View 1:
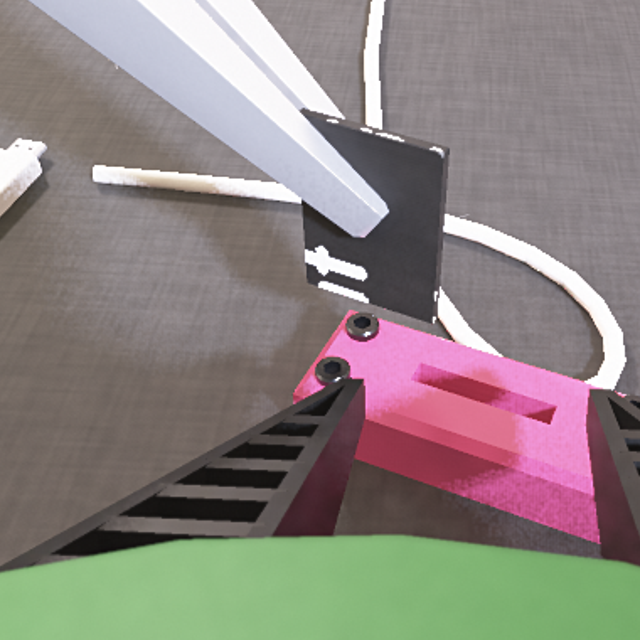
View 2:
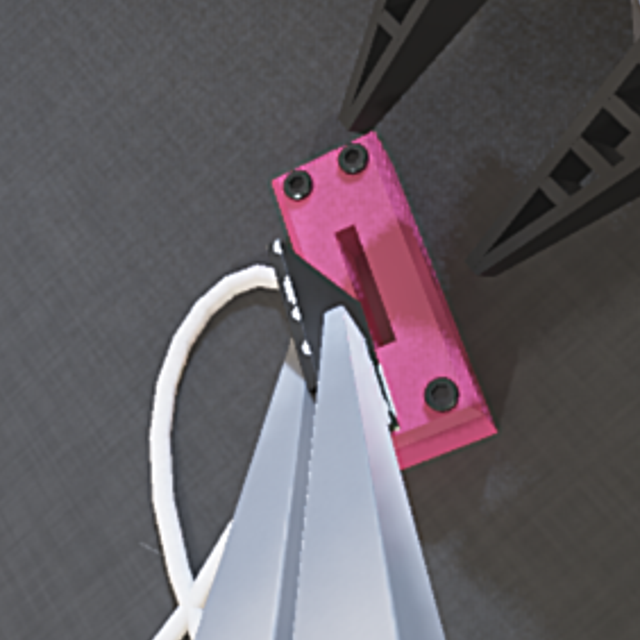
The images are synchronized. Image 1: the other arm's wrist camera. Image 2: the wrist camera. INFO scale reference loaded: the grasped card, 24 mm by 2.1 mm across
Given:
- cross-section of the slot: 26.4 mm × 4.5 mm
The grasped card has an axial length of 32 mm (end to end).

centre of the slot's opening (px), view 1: (483, 392)
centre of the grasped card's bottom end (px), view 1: (371, 300)
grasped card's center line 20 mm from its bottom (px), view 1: (371, 200)
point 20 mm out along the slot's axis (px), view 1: (490, 314)
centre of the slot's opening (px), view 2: (364, 285)
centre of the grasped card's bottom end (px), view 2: (375, 366)
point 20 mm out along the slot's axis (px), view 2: (331, 243)
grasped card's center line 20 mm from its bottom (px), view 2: (326, 335)
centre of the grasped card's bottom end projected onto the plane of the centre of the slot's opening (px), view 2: (395, 388)
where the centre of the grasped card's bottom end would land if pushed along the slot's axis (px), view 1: (374, 353)
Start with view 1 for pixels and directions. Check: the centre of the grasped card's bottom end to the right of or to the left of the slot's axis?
left
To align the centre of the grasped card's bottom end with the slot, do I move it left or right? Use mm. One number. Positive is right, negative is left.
20
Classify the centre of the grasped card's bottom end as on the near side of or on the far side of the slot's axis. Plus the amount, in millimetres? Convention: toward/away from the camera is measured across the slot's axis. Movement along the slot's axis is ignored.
far side, 9 mm
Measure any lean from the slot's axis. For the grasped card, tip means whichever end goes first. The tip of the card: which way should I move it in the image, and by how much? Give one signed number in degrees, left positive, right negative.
-2°
